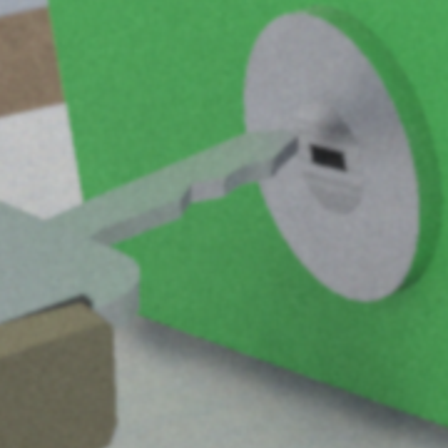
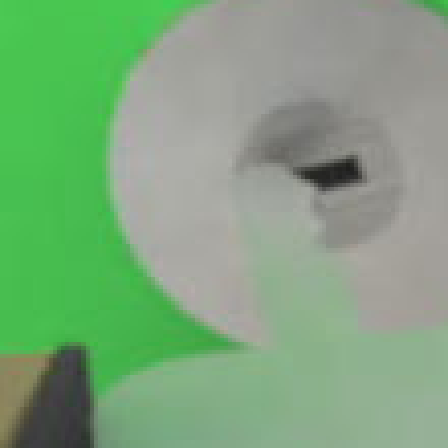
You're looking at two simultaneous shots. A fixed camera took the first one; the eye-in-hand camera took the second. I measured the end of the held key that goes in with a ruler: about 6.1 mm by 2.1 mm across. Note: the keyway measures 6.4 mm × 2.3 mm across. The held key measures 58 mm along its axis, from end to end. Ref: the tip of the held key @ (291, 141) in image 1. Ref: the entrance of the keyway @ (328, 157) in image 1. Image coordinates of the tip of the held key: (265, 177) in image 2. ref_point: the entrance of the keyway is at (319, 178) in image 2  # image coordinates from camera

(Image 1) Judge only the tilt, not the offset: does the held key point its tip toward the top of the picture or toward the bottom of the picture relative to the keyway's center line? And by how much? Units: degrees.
3.5 degrees up
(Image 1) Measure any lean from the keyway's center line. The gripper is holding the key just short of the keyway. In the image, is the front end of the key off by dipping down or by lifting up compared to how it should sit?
up
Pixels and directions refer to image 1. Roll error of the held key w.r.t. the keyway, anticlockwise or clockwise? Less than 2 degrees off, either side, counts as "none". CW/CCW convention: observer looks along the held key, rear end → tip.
clockwise
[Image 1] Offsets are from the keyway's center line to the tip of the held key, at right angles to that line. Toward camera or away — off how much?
2.5 mm away from the camera.
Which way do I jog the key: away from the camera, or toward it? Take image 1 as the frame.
toward
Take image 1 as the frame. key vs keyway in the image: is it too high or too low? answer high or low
high
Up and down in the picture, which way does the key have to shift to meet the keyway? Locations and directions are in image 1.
Down
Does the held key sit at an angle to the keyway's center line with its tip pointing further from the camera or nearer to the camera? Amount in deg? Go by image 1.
13.9 degrees further
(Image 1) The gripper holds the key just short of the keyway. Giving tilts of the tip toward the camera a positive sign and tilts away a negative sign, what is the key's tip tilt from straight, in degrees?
-13.9°
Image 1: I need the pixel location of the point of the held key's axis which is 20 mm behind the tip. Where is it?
(149, 203)
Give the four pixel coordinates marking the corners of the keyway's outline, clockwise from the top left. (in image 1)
(309, 142), (344, 151), (347, 173), (312, 163)
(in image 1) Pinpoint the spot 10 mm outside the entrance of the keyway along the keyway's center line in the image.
(244, 187)
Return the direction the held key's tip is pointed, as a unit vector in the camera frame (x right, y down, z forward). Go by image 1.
[0.53, -0.20, 0.83]
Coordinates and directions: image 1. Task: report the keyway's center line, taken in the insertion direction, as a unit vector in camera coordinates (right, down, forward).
[0.72, -0.21, 0.67]
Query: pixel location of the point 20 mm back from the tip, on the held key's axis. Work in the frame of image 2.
(303, 287)
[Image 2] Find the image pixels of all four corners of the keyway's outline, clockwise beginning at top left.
(272, 174), (357, 153), (366, 181), (282, 202)
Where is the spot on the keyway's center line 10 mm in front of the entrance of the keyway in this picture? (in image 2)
(306, 241)
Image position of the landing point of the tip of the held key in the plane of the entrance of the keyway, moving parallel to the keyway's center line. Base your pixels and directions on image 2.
(268, 165)
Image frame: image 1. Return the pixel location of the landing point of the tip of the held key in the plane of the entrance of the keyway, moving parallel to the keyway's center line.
(307, 135)
